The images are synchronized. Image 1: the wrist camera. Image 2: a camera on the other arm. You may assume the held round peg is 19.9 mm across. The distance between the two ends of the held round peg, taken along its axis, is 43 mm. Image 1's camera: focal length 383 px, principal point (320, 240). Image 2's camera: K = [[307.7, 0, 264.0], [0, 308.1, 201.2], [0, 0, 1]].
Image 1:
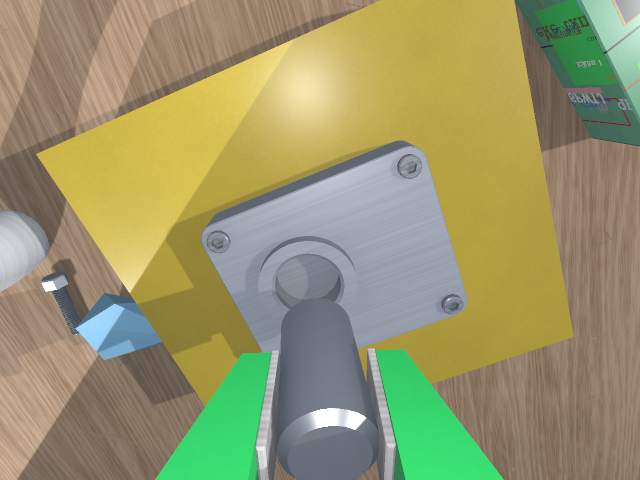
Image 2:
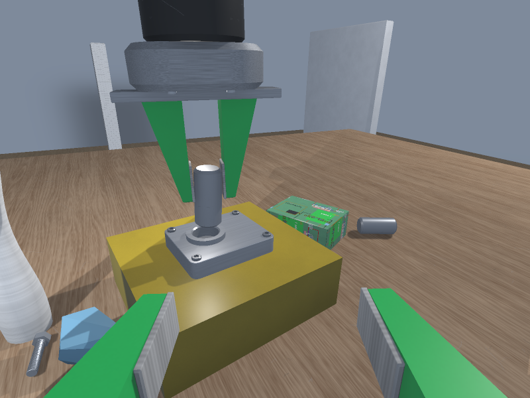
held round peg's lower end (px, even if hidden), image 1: (315, 324)
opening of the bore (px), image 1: (308, 287)
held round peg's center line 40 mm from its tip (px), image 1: (328, 443)
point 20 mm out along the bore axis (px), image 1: (308, 324)
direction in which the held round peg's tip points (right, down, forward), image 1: [-0.07, -0.37, 0.93]
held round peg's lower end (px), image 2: (208, 223)
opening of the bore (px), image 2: (205, 231)
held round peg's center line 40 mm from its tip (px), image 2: (207, 172)
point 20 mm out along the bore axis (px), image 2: (204, 208)
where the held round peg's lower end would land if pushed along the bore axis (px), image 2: (209, 235)
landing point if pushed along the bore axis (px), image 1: (314, 306)
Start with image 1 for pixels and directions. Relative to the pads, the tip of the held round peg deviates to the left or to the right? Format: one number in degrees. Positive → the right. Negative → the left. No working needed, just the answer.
-4
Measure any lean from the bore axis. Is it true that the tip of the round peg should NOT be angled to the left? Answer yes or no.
yes
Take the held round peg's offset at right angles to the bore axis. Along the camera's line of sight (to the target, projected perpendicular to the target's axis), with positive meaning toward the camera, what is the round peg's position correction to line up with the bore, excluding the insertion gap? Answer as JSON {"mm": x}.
{"mm": 6.8}
